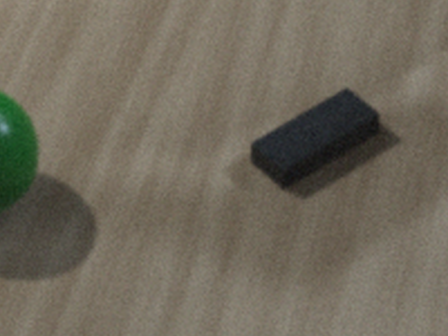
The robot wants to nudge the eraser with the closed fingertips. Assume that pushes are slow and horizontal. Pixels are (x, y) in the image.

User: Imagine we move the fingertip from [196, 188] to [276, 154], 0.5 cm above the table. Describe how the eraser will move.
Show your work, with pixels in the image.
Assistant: In the image, it goes mostly right.
The center of mass is at [315, 137].
The push's line passes through the center of mass.
Pushing right, through the center of mass, slides it with almost no turn.
Answer: It slides along with almost no turn.
